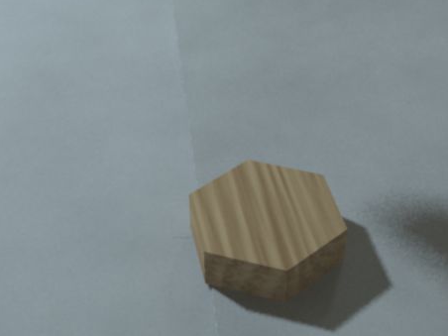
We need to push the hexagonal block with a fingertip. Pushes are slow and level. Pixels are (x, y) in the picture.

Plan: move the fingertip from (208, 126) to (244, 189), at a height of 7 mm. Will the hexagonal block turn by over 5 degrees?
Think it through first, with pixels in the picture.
In the picture, it goes mostly down.
The center of mass is at (265, 227).
The push's line passes through the center of mass.
Pushing down, through the center of mass, slides it with almost no turn.
Answer: No.
